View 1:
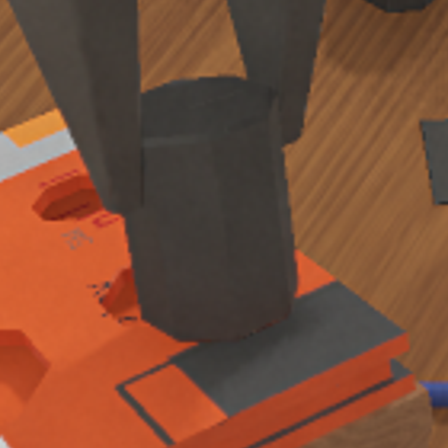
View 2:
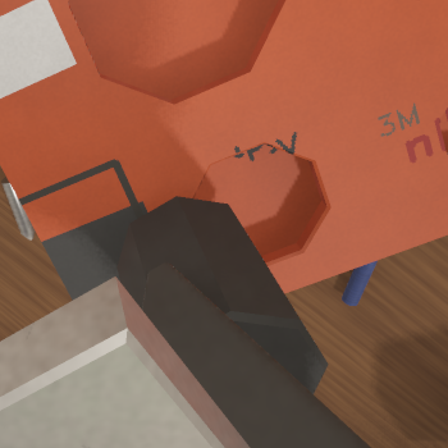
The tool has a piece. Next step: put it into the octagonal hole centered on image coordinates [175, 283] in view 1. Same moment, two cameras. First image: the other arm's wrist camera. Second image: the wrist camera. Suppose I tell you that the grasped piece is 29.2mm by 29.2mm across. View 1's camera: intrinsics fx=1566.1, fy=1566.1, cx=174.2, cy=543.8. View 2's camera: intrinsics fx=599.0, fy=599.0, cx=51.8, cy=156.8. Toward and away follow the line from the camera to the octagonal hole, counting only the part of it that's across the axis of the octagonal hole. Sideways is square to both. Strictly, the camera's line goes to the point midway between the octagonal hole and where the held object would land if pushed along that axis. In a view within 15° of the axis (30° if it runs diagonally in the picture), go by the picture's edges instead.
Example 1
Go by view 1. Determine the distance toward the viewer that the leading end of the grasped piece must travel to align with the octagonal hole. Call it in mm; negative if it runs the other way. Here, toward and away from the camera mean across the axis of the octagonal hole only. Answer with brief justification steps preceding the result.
View 1: leading end at (221, 306), octagonal hole at (175, 283)
View 2: leading end at (182, 251), octagonal hole at (258, 209)
Let g be the gap along the axis, d the offset away from view 1's camera, and s the offset to the right in view 1
s ≈ 7.8 mm
In view 1 it looks -6.5 mm out along the axis: 0.87 g + 0.5 d - 0.01 s = -6.5
In view 2 it looks -19.4 mm across the axis (right is positive): 0.86 d - 0.51 s = -19.4
Solving: g = 2.9 mm, d = -17.9 mm
=> -17.9

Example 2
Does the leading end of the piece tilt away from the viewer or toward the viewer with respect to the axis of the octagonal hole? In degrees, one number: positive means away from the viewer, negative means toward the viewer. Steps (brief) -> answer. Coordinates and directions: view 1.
If it were straight, the piece would be seen about 59° from end-on
It's seen about 62° from end-on
Its tail end leans 62 - 59 = 3° away from the viewer, so its leading end points toward the viewer
=> -3

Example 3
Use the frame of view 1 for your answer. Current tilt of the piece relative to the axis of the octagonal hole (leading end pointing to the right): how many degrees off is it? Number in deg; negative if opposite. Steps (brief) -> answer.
Leading end at (221, 306)
30 mm back along its center line: (199, 160)
If it were straight, that would be at (188, 167)
The difference has a component of 12.7 px to the right
At about 5.51 px/mm, that's 12.7 / 5.51 = 2.3 mm
Its tail end leans asin(2.3 / 30) = 4° that way, so its leading end points to the left
=> -4

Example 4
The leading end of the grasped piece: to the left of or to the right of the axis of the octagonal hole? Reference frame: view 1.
right

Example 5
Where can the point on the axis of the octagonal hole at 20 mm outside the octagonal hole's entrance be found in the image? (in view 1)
(152, 196)

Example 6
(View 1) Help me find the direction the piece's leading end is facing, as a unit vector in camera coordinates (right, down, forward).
[0.15, 0.79, 0.59]

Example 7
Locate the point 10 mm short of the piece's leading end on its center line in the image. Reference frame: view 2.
(194, 277)

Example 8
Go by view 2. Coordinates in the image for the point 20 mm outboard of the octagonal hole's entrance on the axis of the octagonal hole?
(288, 254)

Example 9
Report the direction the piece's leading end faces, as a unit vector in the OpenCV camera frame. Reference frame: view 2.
[-0.04, -0.43, 0.90]

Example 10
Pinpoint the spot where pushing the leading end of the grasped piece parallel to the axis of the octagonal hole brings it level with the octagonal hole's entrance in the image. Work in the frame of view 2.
(180, 245)

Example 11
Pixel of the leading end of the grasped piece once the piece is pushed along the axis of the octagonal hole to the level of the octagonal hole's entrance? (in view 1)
(224, 318)

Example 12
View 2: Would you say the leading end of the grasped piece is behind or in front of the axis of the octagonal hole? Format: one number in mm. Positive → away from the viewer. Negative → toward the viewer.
0.0
